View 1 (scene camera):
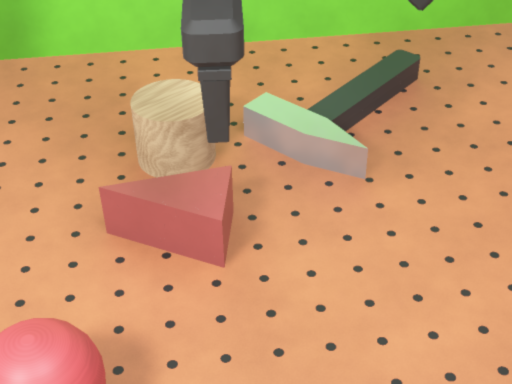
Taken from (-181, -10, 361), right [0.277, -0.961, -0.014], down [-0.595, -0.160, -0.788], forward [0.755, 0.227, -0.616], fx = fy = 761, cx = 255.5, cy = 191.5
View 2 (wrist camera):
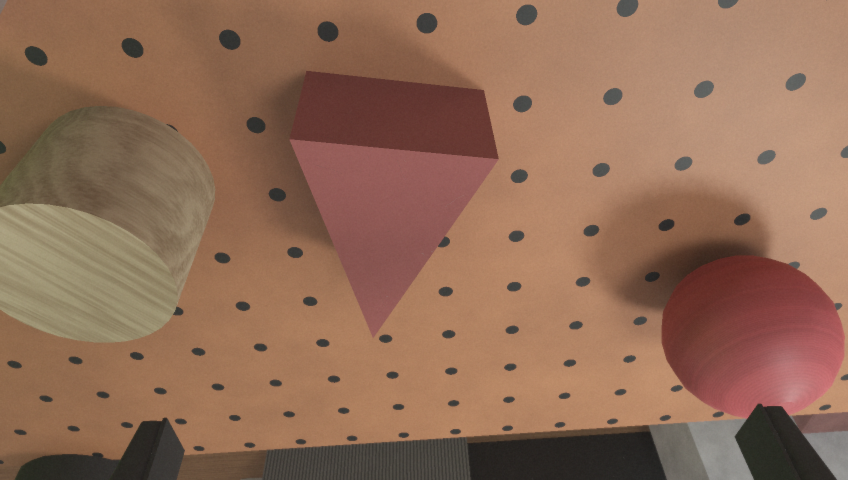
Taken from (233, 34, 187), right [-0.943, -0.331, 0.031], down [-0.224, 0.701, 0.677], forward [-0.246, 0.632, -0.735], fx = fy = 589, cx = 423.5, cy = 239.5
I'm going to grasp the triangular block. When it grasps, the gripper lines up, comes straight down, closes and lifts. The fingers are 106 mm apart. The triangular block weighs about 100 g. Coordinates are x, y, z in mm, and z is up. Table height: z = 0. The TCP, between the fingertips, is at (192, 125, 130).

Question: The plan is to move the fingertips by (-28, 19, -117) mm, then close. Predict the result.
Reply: A finger hits the triangular block on the way in.
